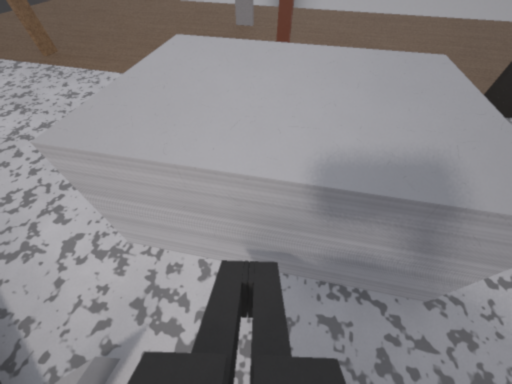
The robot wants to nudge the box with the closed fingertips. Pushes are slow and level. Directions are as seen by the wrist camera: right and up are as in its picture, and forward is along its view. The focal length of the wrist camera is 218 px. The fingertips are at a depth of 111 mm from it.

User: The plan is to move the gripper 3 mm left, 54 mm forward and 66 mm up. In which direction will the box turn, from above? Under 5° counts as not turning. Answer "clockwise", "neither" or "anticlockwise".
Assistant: clockwise

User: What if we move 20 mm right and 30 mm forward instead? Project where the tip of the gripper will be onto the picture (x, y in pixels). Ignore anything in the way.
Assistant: [282, 258]

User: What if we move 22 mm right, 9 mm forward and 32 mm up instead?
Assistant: [289, 212]

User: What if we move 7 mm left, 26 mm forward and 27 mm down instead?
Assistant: [238, 303]

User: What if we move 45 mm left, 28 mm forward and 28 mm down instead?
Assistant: [179, 303]

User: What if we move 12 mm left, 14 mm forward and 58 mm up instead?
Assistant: [228, 165]

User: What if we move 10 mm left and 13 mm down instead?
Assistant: [229, 302]
